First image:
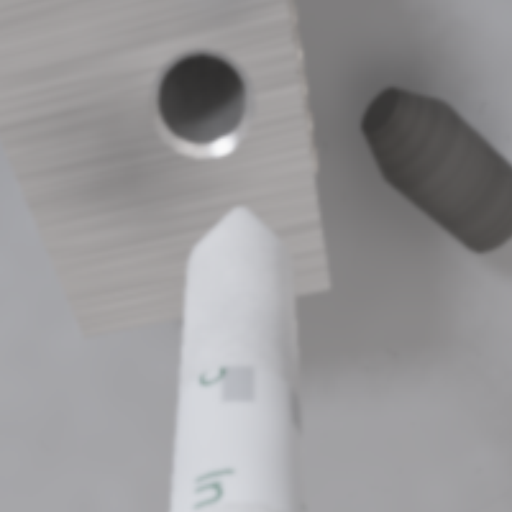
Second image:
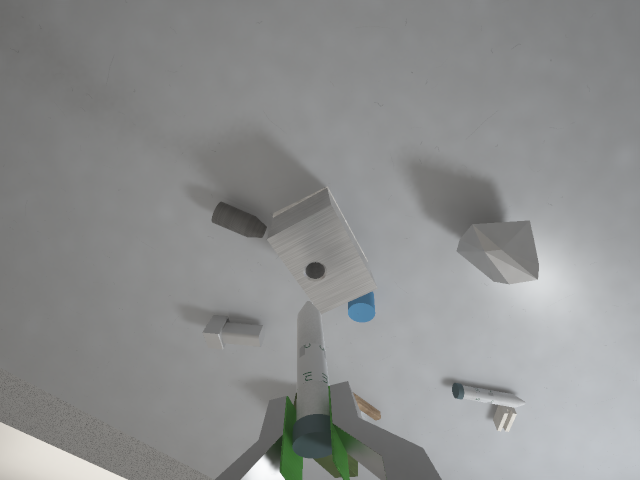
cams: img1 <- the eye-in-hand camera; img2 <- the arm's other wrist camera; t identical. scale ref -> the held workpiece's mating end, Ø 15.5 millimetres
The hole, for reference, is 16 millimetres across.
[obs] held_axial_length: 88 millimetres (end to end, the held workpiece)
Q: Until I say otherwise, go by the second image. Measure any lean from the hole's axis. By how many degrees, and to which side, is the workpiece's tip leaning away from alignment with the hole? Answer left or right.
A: 2.0 degrees, left
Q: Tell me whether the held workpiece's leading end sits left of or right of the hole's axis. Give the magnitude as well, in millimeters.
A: 5 mm left
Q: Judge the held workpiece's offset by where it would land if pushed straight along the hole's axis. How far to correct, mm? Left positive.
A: -5 mm
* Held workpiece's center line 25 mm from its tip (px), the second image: (310, 329)
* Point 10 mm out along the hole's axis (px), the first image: (202, 134)
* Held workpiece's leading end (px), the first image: (241, 218)
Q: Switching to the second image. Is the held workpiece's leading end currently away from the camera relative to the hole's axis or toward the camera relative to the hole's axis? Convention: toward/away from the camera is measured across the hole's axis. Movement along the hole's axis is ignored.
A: Away
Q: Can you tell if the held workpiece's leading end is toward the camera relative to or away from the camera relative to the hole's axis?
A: Away
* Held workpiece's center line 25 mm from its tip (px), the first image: (240, 321)
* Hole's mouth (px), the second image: (315, 271)
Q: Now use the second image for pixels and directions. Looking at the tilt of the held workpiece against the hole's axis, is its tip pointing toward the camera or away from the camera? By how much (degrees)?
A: 0.6 deg away
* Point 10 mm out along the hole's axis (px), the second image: (315, 278)
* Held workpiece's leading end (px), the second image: (308, 303)
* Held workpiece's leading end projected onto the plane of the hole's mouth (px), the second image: (308, 274)
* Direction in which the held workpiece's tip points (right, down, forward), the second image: [-0.07, -0.45, 0.89]
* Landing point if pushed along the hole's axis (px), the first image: (234, 101)
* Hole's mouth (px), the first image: (202, 105)
